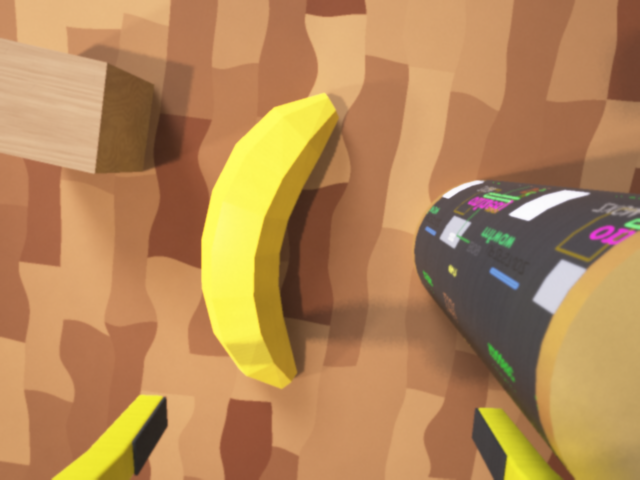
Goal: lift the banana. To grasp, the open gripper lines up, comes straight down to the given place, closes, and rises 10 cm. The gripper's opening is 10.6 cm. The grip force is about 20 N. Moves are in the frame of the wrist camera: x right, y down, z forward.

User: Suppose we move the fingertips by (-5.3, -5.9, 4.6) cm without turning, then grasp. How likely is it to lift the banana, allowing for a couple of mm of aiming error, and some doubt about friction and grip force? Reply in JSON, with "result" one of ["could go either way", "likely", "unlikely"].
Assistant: {"result": "likely"}

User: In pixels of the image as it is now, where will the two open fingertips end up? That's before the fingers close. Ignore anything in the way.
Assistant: (91, 240) and (319, 247)

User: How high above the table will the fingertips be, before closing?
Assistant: 1.2 cm

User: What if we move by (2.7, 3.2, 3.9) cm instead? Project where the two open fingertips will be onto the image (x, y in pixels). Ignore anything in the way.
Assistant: (261, 444) and (499, 453)

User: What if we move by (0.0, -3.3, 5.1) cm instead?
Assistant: (209, 296) and (431, 304)

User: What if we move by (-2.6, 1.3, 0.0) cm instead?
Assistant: (92, 447) and (396, 459)

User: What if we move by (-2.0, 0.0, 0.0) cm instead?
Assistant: (109, 411) and (414, 422)

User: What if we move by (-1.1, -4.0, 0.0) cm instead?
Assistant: (136, 295) and (441, 305)

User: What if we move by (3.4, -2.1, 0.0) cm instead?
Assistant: (266, 349) and (572, 360)
